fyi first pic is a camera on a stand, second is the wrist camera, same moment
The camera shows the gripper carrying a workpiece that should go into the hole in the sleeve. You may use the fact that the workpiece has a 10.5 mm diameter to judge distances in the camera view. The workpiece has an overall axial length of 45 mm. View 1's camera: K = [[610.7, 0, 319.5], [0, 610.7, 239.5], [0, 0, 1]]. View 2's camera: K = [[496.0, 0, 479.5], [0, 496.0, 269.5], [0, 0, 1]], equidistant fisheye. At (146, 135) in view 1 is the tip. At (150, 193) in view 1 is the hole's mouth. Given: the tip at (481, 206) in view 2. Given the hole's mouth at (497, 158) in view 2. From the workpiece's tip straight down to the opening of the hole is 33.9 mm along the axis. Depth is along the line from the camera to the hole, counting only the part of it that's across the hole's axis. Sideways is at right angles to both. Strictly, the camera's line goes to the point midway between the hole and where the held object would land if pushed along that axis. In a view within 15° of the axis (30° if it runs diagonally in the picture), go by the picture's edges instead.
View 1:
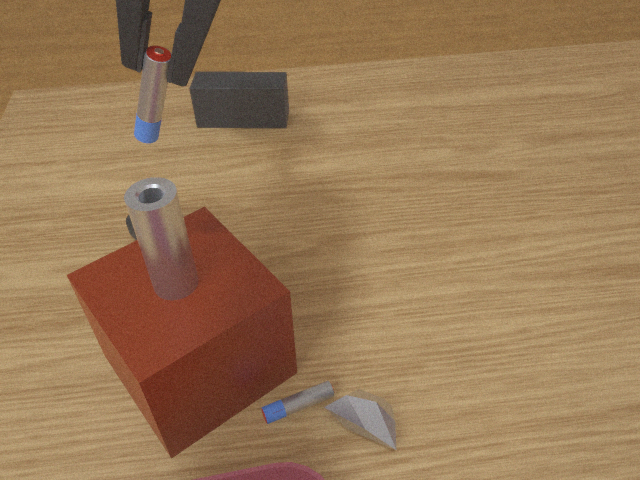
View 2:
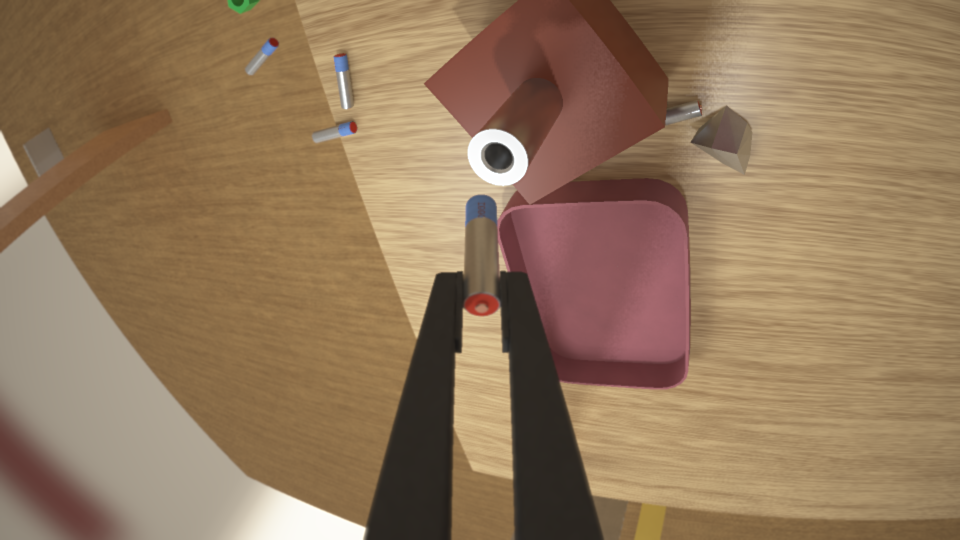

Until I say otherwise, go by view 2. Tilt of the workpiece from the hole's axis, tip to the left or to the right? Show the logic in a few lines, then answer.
Tip at (481, 206)
30 mm back along its center line: (481, 269)
If it were straight, that would be at (445, 260)
The difference has a component of 34.6 px to the right
At about 3.39 px/mm, that's 34.6 / 3.39 = 10.2 mm
Its tail end leans asin(10.2 / 30) = 20° that way, so its tip points to the left
=> Left
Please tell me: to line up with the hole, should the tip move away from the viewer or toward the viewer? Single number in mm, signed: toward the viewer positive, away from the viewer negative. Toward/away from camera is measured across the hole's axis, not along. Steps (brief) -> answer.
View 2: tip at (481, 206), hole at (497, 158)
View 1: tip at (146, 135), hole at (150, 193)
Let g be the gap along the axis, d the offset away from view 2's camera, and s the offset to the right in view 2
s ≈ 5.1 mm
In view 2 it looks 16.4 mm out along the axis: 0.55 g + 0.83 d - 0.02 s = 16.4
In view 1 it looks 25.0 mm out along the axis: 0.79 g - 0.36 d - 0.51 s = 25.0
Solving: g = 33.8 mm, d = -2.5 mm
=> -2.5
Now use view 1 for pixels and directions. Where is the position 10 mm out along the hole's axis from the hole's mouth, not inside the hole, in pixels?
(145, 177)
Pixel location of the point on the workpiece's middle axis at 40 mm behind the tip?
(157, 61)
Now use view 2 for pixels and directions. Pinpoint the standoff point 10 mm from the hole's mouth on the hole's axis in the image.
(488, 169)
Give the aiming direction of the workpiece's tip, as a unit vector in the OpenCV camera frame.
[0.00, -0.71, 0.70]
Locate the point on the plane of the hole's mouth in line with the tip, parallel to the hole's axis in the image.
(511, 160)
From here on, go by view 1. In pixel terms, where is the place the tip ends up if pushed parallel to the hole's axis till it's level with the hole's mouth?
(162, 194)
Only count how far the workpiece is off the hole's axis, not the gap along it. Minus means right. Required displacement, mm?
5.2 mm
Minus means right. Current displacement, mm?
-5.2 mm
